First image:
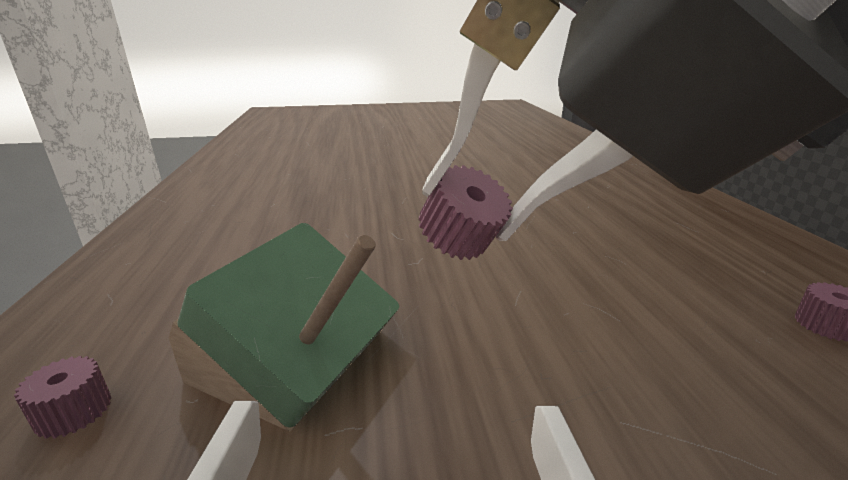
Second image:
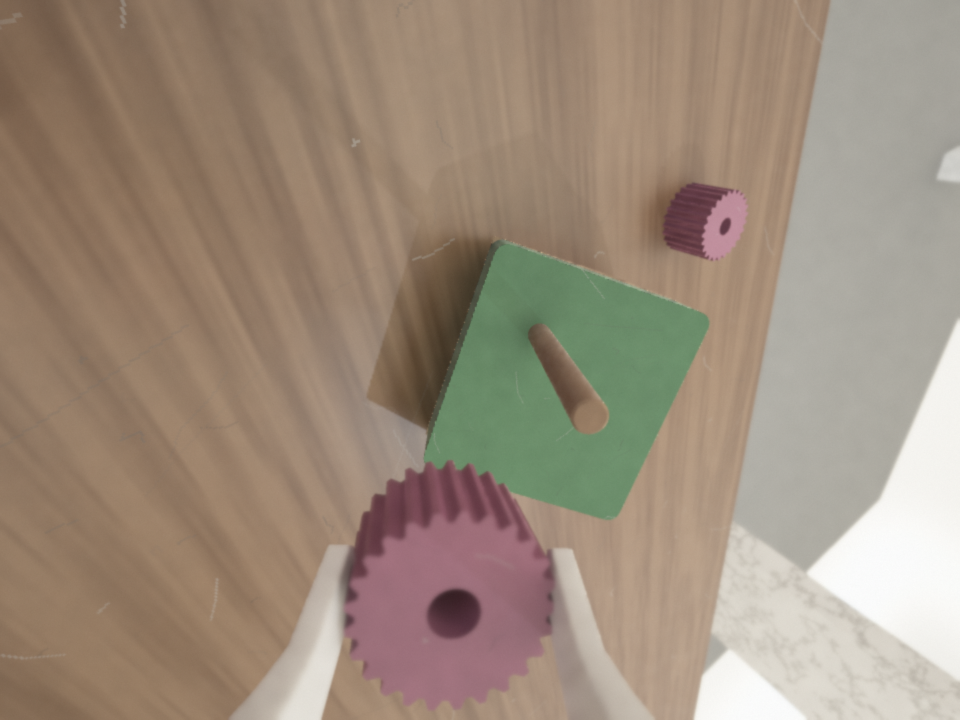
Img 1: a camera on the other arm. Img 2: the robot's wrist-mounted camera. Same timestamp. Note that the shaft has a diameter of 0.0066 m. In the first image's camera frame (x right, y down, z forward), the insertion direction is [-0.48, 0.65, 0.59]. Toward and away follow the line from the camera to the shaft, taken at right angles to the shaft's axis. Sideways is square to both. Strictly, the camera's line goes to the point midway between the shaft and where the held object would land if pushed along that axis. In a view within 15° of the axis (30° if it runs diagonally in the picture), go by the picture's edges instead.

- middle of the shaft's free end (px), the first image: (367, 241)
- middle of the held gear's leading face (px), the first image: (453, 229)
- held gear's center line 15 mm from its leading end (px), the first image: (471, 200)
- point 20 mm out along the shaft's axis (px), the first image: (394, 198)
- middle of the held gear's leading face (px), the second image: (442, 540)
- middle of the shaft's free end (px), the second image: (590, 417)
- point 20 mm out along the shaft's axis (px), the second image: (627, 477)
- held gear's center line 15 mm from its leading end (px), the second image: (451, 598)
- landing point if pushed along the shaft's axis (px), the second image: (444, 505)
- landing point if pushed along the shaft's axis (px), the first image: (439, 247)
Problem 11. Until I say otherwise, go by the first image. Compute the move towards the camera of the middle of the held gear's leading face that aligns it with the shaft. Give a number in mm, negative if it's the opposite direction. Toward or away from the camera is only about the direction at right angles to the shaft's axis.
21
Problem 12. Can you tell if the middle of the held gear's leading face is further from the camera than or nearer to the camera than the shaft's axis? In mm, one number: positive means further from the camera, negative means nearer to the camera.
21
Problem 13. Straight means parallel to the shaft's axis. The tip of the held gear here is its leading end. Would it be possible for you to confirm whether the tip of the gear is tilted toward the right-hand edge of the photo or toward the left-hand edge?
It is tilted toward the right-hand edge.
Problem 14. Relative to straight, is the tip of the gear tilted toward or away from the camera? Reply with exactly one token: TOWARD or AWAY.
AWAY
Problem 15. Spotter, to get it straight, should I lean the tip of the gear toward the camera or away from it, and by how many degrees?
Toward the camera, 9°
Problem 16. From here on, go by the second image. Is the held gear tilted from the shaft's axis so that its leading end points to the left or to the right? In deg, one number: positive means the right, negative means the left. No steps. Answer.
-8
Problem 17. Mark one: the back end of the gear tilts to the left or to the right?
right
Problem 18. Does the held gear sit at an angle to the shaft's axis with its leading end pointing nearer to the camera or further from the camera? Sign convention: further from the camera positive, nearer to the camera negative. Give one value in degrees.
6
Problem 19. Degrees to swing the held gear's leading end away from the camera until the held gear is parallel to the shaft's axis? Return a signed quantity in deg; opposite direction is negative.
-6
